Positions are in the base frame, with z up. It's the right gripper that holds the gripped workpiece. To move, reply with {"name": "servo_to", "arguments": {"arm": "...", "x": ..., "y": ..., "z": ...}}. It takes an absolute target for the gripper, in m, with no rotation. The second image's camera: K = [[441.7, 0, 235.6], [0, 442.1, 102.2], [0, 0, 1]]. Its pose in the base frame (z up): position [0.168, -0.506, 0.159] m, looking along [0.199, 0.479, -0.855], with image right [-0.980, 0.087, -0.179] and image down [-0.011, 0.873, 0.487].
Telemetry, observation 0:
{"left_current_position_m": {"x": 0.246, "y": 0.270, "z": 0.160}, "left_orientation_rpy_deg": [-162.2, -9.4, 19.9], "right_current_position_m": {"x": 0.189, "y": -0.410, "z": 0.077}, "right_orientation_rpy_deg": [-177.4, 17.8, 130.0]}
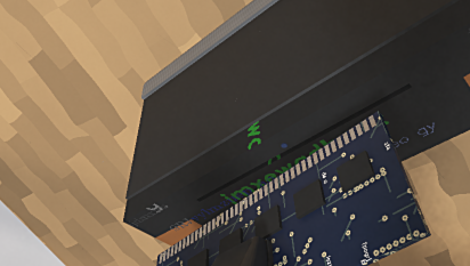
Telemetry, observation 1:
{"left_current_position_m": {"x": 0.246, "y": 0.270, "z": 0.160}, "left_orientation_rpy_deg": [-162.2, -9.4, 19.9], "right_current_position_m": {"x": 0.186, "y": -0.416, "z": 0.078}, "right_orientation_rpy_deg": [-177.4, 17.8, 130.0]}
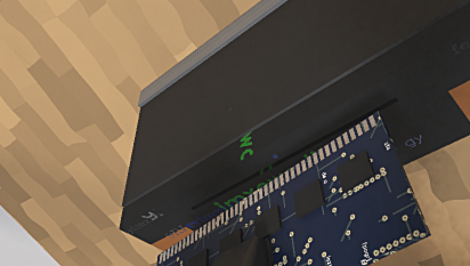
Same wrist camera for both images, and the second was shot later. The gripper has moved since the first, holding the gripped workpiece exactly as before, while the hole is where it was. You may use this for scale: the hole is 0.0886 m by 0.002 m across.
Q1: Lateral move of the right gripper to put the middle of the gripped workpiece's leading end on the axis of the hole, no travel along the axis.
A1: {"name": "servo_to", "arguments": {"arm": "right", "x": 0.176, "y": -0.402, "z": 0.073}}
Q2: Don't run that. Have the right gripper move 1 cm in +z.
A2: {"name": "servo_to", "arguments": {"arm": "right", "x": 0.186, "y": -0.416, "z": 0.088}}
